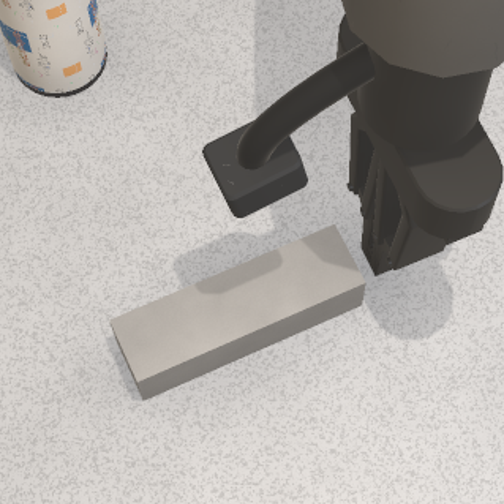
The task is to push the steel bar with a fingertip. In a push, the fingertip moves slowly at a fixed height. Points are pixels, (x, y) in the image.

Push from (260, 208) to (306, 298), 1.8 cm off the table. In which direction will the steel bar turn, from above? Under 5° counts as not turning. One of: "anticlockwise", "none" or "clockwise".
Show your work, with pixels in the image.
In the image, it goes mostly down.
The center of mass is at (239, 312).
The push's line passes right of the center of mass.
Pushing down, right of the center of mass, turns it clockwise.
Answer: clockwise
